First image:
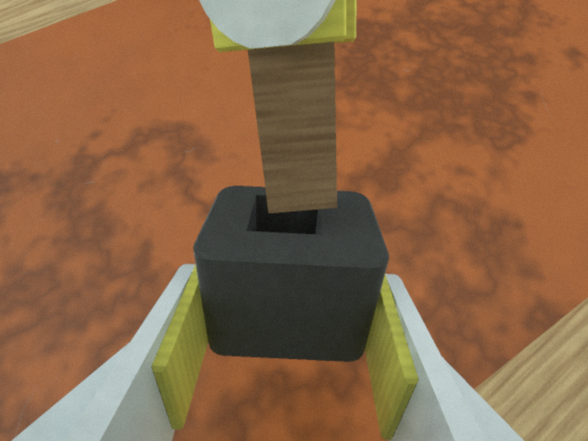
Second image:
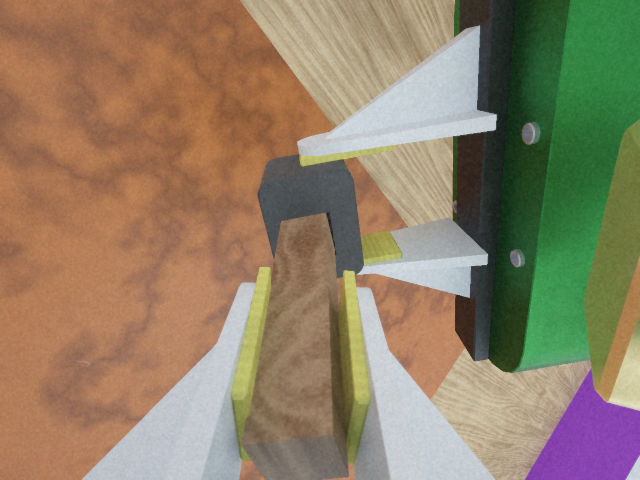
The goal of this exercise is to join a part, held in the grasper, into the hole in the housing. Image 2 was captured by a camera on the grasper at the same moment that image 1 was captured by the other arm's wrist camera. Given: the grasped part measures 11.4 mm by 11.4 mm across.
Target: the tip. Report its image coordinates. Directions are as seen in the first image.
(301, 196)
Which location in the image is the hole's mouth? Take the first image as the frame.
(286, 213)
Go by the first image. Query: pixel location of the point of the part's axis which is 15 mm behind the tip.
(294, 110)
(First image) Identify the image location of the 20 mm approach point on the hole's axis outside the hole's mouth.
(290, 101)
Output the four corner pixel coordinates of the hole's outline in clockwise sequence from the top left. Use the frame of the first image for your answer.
(255, 194), (319, 198), (322, 234), (246, 231)
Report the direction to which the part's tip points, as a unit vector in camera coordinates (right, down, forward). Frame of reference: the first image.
[0.08, 0.88, 0.47]
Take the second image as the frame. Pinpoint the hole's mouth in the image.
(309, 238)
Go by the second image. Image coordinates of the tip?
(308, 235)
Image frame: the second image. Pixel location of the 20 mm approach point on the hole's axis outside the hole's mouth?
(313, 279)
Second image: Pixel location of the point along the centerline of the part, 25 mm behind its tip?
(305, 306)
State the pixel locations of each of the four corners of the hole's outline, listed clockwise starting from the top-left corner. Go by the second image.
(280, 220), (329, 212), (336, 255), (290, 263)
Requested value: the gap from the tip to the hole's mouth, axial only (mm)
4
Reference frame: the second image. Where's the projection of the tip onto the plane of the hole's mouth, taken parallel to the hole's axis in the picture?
(308, 229)
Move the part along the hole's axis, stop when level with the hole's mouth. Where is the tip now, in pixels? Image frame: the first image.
(300, 214)
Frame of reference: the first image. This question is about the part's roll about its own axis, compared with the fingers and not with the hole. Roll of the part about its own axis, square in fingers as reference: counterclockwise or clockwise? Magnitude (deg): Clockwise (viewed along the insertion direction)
16 degrees counterclockwise
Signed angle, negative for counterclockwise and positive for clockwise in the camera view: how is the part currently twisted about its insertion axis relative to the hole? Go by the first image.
-3°
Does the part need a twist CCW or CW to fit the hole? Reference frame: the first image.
It needs a 3° twist CW.
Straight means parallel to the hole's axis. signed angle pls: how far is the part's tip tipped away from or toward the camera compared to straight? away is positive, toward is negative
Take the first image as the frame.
-5°
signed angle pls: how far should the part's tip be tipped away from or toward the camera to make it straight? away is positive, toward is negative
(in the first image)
+5°
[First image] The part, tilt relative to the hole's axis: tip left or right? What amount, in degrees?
7 degrees right
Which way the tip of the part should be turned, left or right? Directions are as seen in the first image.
It should be turned to the left.
